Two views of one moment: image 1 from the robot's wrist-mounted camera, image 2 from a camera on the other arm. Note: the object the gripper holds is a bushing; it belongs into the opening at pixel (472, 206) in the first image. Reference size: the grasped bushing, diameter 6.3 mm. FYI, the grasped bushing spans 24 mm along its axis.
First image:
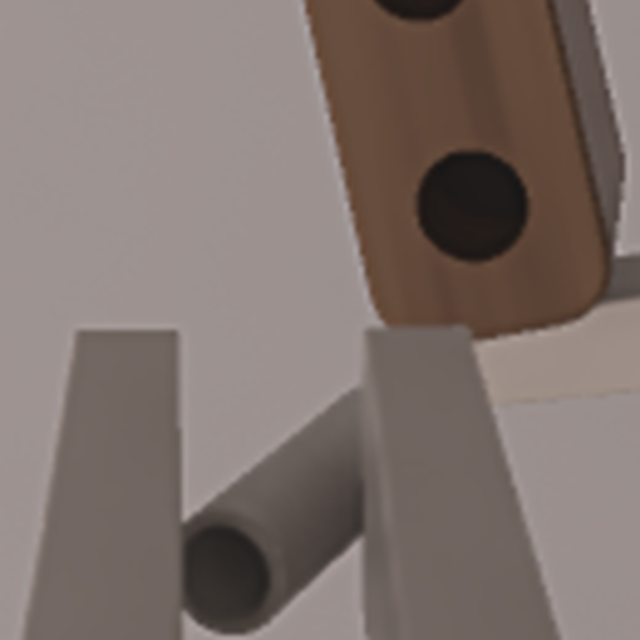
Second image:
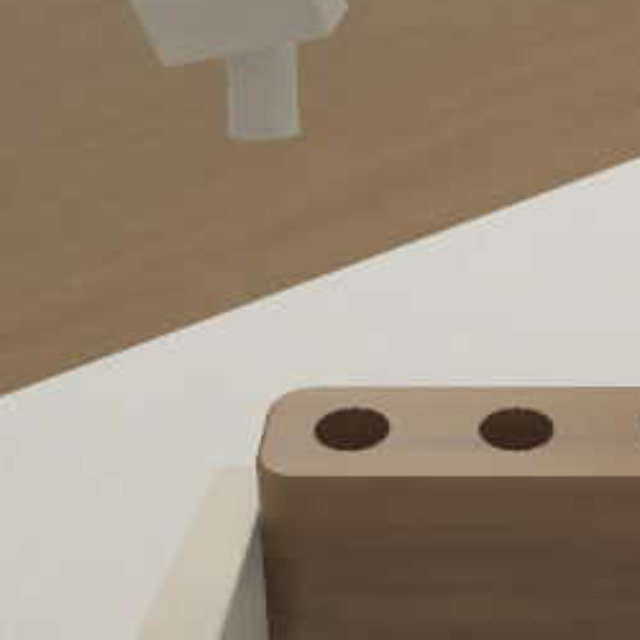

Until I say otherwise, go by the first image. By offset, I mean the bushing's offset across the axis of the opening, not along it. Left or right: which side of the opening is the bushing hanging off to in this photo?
left

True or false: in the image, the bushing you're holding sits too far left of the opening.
True

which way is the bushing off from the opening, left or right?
left

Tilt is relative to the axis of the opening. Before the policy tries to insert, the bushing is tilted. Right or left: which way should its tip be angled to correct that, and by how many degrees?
Left, 13.3 degrees

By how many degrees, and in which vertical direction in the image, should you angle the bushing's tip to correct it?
3.4° down

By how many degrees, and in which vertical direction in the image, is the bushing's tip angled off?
3.4° up

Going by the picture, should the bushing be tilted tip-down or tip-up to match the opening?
tip-down

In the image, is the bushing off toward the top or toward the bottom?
Bottom
